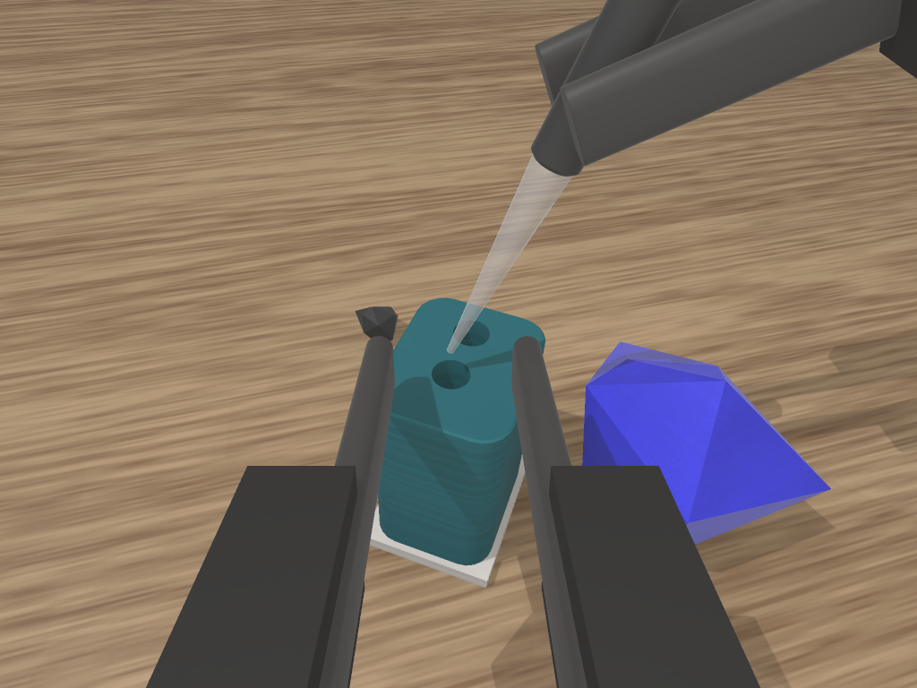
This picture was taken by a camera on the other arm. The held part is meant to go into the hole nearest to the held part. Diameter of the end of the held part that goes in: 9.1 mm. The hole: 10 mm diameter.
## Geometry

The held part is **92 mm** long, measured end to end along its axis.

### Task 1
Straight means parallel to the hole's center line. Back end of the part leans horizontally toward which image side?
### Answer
Right

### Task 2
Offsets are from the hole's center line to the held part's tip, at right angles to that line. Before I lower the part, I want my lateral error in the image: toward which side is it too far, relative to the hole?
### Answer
The left.

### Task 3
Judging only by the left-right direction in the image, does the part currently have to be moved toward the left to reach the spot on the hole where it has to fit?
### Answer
No

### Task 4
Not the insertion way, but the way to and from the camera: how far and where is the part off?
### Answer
1 mm too far from the camera

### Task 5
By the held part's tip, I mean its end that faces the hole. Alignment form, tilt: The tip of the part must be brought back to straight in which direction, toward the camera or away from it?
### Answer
The tip must be brought back 6° away from the camera.

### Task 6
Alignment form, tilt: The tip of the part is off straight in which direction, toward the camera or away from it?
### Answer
The tip is off straight by 6° toward the camera.

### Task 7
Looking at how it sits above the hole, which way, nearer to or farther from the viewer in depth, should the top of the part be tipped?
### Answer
Toward the viewer
